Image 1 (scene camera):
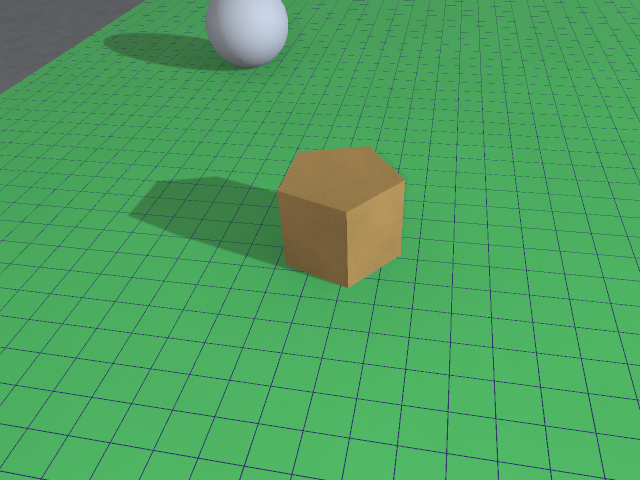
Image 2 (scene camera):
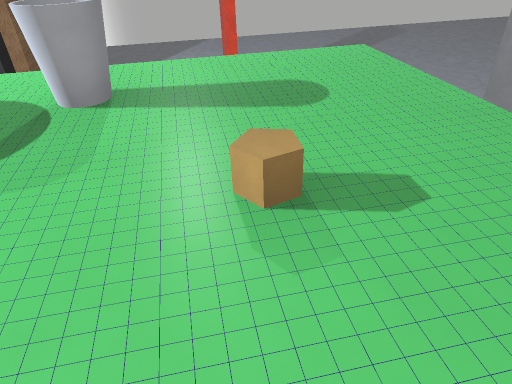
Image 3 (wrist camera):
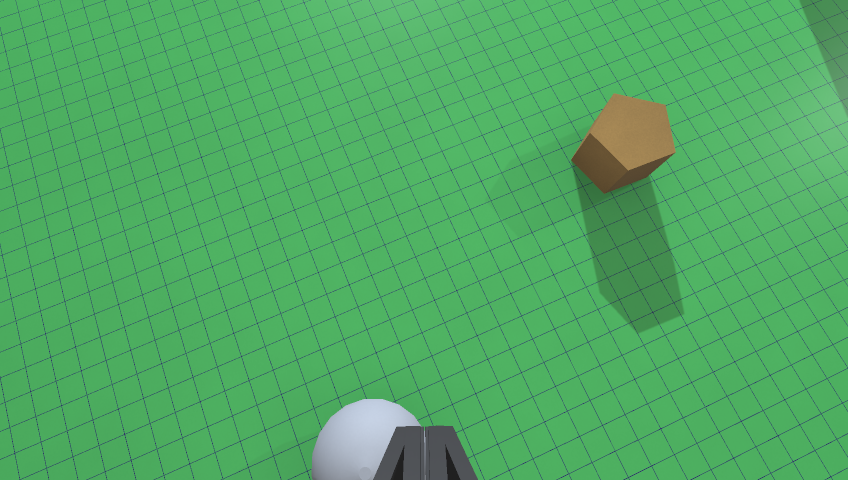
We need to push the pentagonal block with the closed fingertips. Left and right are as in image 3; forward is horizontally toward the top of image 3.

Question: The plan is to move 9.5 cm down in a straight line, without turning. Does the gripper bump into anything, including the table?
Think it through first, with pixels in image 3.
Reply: Path of the gripper's tip: (424, 442) to (424, 405)
Height above the table: 14.6 cm to 5.2 cm
Nothing is in the way.
Answer: No
